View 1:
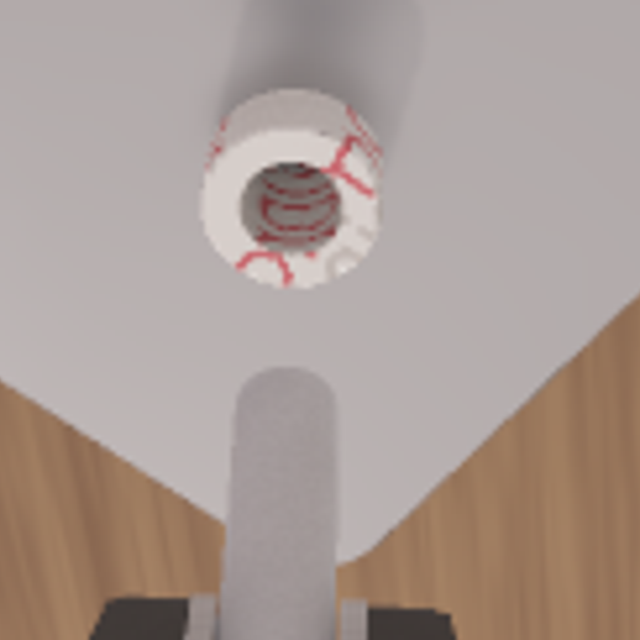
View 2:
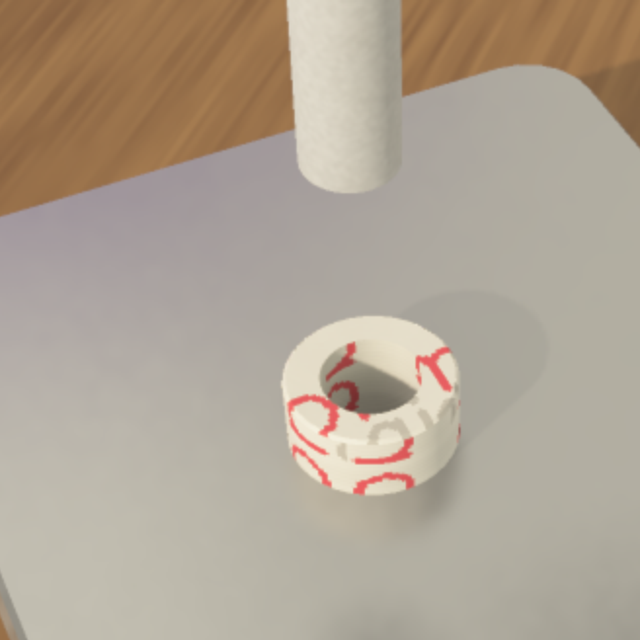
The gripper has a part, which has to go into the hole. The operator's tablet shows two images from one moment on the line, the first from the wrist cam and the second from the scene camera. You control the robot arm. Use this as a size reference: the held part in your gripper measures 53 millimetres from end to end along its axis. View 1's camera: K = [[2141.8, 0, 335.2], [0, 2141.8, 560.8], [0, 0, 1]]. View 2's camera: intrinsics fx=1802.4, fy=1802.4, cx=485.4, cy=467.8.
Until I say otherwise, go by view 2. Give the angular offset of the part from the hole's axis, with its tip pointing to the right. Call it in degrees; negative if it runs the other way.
-1
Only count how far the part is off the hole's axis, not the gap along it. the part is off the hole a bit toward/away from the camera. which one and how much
toward, 3 mm
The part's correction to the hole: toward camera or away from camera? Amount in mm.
Away from camera, 3 mm.
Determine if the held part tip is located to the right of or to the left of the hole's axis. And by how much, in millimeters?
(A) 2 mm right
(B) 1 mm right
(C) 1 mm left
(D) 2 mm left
C
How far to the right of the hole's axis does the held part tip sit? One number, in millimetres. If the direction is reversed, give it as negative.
-1
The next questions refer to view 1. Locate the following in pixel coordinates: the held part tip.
(286, 409)
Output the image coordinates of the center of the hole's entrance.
(291, 209)
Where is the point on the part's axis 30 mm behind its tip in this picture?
(278, 604)
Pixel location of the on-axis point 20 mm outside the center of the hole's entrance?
(283, 305)
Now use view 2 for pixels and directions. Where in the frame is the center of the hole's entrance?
(371, 376)
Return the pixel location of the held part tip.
(350, 158)
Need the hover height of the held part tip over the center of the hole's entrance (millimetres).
34 mm
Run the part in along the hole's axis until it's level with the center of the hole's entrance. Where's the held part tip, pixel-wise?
(364, 398)
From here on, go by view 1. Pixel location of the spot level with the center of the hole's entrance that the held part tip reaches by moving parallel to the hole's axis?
(299, 236)
